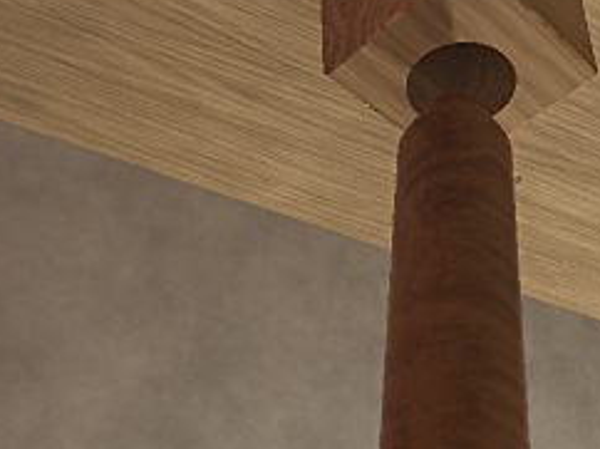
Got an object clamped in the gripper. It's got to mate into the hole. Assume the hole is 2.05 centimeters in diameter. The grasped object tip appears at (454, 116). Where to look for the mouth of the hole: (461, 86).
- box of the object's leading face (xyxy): [426, 91, 482, 139]
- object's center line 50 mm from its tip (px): (454, 315)
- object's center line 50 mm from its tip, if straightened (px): (482, 353)

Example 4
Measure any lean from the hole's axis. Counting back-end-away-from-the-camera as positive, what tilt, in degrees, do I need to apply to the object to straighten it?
12 degrees

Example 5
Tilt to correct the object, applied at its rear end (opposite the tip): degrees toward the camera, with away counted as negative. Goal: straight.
-12°
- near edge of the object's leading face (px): (452, 91)

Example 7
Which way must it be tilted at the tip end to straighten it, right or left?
left

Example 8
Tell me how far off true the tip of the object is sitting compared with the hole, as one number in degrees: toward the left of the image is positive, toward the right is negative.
-4°
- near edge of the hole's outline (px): (456, 42)

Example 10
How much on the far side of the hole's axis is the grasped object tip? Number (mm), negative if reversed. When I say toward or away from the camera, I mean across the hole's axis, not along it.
0
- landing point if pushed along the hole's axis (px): (451, 86)
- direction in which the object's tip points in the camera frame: [0.00, -0.77, 0.64]
